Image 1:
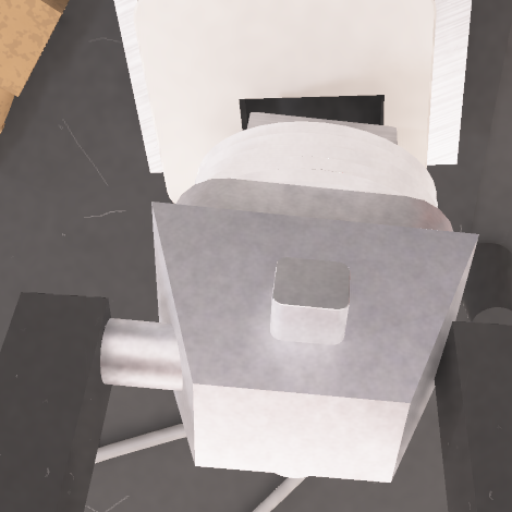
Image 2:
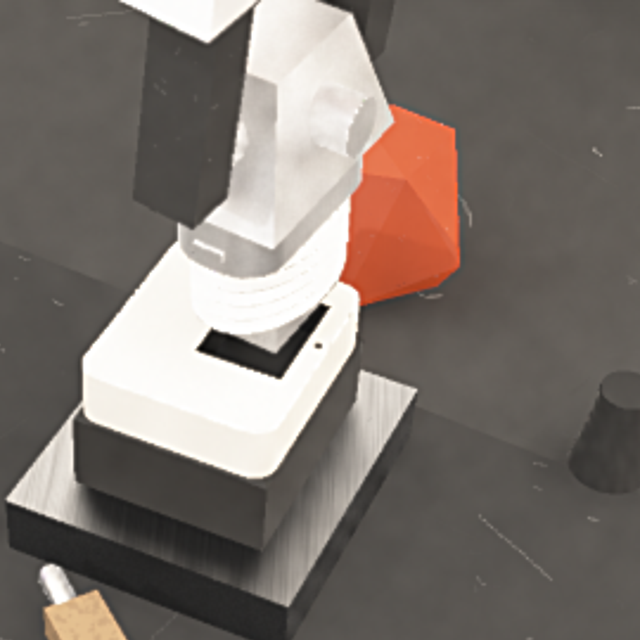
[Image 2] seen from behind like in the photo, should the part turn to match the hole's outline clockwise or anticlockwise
anticlockwise
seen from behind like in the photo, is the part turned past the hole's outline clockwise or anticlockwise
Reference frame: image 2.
clockwise
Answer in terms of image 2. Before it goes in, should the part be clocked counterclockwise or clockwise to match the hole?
counterclockwise
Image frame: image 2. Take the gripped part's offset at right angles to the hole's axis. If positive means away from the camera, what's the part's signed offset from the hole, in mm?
+1.0 mm
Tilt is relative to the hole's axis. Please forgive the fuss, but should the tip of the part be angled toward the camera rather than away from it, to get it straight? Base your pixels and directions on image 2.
Yes
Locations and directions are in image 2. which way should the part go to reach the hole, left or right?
left
